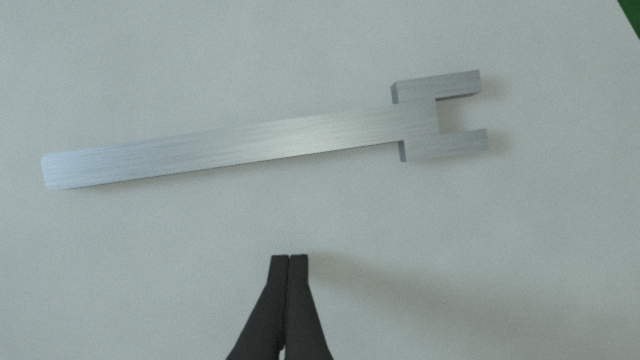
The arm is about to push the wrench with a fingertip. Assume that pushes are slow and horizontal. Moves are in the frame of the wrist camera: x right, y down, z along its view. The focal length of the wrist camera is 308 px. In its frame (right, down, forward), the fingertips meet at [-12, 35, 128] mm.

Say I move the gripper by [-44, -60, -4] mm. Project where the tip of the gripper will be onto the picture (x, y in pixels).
[180, 115]

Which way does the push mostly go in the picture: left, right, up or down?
up

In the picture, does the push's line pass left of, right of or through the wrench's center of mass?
Left of it

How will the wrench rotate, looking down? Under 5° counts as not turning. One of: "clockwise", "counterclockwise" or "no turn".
clockwise

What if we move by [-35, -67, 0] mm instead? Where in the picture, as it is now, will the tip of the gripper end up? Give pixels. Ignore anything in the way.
[205, 101]
